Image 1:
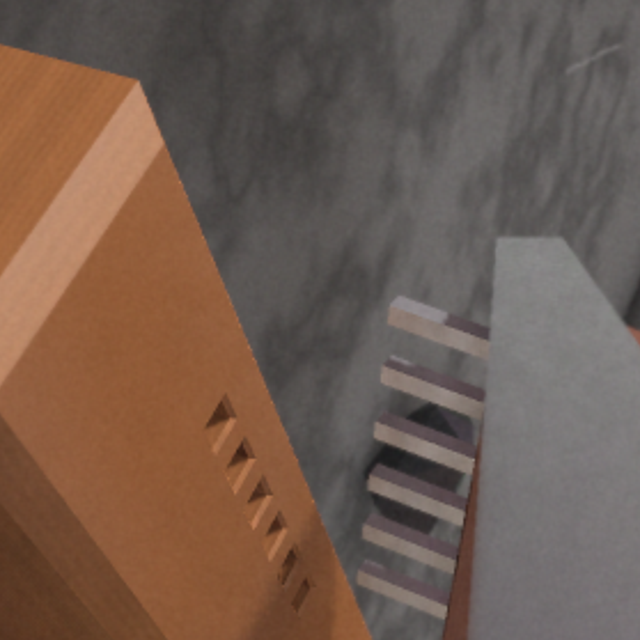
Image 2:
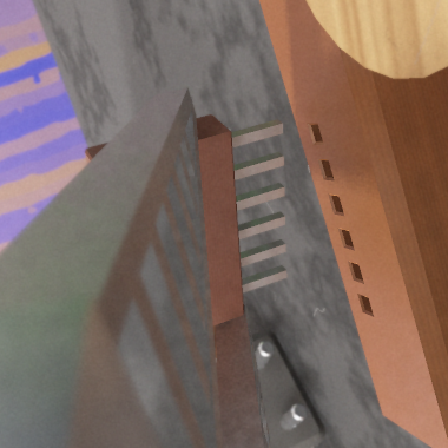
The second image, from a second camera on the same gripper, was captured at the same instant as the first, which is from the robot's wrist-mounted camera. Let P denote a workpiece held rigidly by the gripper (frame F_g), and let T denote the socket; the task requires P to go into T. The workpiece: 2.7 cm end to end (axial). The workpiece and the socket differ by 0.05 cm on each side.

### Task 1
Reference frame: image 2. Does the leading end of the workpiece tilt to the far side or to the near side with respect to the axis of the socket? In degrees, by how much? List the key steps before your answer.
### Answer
If it were straight, the workpiece would be seen about 69° from end-on
It's seen about 67° from end-on
Its tail end leans 69 - 67 = 2° to the near side, so its leading end points to the far side
Answer: Far side, 2 degrees
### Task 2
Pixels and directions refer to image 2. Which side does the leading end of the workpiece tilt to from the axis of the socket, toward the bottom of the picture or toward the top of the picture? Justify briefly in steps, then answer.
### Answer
Leading end at (282, 203)
10 mm back along its center line: (221, 223)
If it were straight, that would be at (222, 228)
The difference has a component of 5.2 px toward the top of the picture
At about 6.9 px/mm, that's 5.2 / 6.9 = 0.8 mm
Its tail end leans asin(0.8 / 10) = 5° that way, so its leading end points toward the bottom of the picture
Answer: Down
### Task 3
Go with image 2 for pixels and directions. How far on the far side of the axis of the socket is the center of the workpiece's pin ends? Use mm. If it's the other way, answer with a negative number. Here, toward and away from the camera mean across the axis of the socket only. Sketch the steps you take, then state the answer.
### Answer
Image 2: leading end at (282, 203), socket at (341, 221)
Image 1: leading end at (375, 450), socket at (267, 519)
Let g be the gap along the axis, d the offset away from image 2's camera, and s the offset downward in image 2
s ≈ -5.6 mm
In image 2 it looks 6.7 mm out along the axis: 0.91 g + 0.42 d + 0.01 s = 6.7
In image 1 it looks -7.6 mm across the axis (down is positive): -0.99 d - 0.11 s = -7.6
Solving: g = 3.6 mm, d = 8.3 mm
Answer: +8.3
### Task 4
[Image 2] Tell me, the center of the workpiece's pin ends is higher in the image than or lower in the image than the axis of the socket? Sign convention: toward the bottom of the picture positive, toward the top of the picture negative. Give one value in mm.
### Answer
-5.6
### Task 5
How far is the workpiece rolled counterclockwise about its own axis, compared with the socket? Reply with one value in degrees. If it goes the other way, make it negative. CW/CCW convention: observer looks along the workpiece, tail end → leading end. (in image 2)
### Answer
-24
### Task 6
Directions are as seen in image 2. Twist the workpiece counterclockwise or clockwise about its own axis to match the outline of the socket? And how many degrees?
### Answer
Counterclockwise, 24 degrees
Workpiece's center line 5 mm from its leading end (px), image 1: (435, 474)
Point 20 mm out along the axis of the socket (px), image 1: (525, 609)
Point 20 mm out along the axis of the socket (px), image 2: (211, 277)
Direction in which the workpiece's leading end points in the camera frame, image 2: [0.92, -0.29, 0.25]
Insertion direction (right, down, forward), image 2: [0.90, -0.37, 0.22]
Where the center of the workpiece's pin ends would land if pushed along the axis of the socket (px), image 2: (303, 195)
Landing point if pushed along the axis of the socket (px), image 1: (333, 436)
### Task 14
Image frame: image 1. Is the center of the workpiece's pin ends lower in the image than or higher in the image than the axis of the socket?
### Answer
Higher
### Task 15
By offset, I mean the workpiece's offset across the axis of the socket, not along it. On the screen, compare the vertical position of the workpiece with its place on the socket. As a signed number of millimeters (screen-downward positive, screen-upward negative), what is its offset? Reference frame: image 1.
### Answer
-7.3 mm
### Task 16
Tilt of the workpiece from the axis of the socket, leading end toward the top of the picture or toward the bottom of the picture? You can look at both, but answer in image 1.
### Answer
Up
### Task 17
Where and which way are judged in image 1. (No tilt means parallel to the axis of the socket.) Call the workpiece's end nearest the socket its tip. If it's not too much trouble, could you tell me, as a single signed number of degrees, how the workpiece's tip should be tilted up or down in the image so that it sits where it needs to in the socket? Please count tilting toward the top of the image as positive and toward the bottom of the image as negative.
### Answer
-3°
